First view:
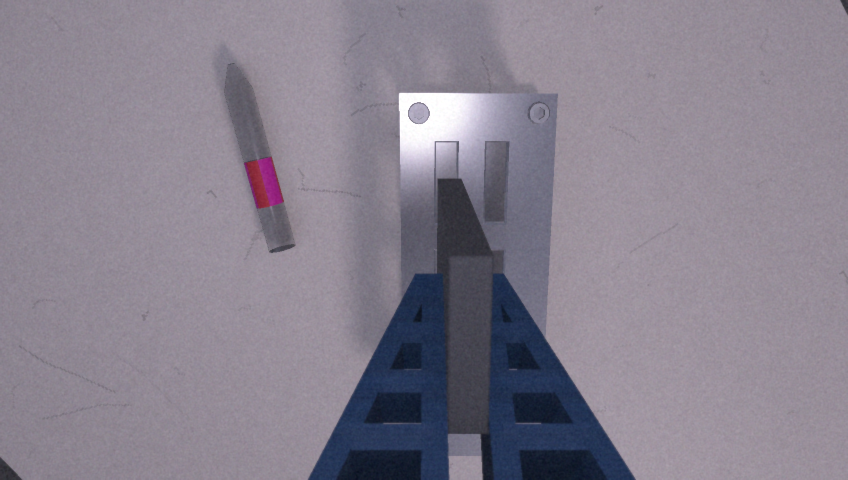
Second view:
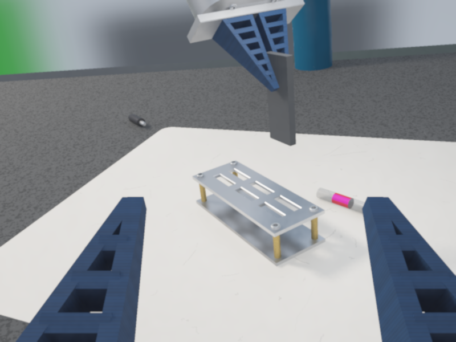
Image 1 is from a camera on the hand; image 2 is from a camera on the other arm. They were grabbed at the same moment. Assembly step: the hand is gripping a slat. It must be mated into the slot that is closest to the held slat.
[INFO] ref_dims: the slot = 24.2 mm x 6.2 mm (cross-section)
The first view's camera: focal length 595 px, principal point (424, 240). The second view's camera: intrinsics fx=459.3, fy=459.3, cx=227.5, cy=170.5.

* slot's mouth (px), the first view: (446, 183)
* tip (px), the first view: (448, 230)
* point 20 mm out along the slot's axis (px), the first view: (450, 194)
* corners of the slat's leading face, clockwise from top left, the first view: (437, 178), (461, 178), (459, 280), (436, 280)
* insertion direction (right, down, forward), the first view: [-0.01, -0.23, 0.97]
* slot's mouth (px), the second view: (287, 202)
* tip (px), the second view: (282, 141)
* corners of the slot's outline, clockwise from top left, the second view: (273, 198), (280, 195), (300, 207), (294, 210)
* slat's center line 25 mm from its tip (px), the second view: (281, 107)
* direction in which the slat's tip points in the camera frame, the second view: [0.10, 0.90, 0.42]
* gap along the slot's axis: 48.6 mm
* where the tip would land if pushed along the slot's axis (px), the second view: (286, 200)
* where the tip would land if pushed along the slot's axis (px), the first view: (440, 195)
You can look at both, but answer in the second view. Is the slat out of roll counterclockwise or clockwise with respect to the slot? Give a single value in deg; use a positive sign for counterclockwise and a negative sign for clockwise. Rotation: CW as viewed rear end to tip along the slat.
0
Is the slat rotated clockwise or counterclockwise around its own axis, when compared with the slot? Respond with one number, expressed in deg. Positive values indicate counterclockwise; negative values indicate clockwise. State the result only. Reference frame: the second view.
0
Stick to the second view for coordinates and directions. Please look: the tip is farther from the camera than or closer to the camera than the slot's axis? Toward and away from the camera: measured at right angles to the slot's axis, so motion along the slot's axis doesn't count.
farther
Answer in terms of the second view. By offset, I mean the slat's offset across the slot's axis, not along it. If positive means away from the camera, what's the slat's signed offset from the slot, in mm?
+3.9 mm
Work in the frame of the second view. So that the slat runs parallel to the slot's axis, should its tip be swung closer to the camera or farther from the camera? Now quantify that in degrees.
1° farther
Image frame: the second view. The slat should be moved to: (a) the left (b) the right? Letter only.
b
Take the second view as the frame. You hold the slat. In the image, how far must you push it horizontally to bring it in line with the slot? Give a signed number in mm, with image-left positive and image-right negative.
-0.7 mm
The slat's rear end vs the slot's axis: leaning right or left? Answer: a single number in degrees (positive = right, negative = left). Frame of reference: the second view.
0
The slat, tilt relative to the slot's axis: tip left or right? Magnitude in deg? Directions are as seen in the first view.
1° right
